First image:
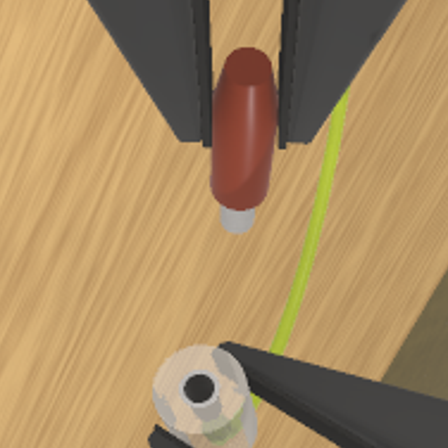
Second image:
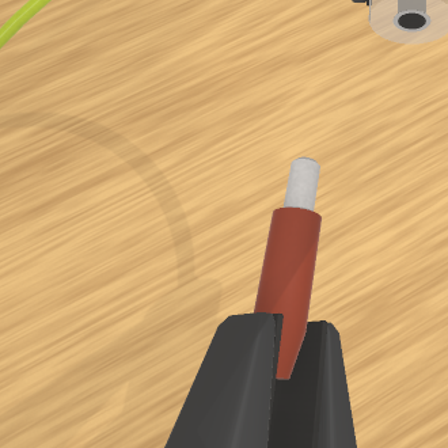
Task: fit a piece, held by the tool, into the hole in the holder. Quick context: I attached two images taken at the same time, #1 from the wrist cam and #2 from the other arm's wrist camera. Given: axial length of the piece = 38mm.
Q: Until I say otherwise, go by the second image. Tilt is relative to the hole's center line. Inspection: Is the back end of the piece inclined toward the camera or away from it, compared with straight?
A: The back end is inclined 8.0° toward the camera.

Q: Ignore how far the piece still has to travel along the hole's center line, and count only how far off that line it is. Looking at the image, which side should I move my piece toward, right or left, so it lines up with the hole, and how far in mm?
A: Right, 19.9 mm

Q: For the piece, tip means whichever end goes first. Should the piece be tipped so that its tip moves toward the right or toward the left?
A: Its tip should move toward the left.

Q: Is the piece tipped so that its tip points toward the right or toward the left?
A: Its tip points toward the right.

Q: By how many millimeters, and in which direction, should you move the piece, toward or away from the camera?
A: 3.9 mm toward the camera
